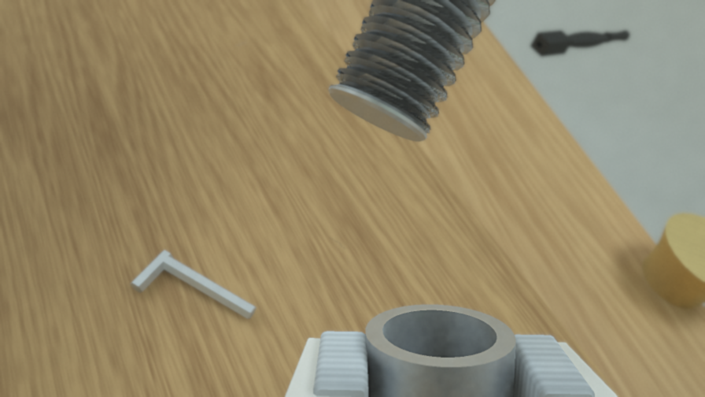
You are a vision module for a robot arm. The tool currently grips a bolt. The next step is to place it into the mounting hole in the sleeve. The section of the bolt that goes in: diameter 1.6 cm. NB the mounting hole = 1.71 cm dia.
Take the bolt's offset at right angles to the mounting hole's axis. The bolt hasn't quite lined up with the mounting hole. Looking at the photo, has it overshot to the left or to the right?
It has overshot to the left.
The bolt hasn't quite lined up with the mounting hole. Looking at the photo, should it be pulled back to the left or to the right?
It should be pulled back to the right.
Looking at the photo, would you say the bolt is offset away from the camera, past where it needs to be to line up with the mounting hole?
No
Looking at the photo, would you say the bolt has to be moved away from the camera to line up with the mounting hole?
Yes
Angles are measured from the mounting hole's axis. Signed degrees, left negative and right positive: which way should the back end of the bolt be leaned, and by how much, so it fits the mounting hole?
-27°
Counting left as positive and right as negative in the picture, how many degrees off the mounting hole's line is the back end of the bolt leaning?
-27°
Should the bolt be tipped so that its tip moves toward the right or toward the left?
Its tip should move toward the right.
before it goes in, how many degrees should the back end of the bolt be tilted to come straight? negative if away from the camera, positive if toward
+11°
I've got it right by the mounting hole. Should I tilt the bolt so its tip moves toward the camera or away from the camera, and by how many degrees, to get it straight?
Tip away from the camera, 11°
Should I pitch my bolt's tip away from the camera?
Yes.
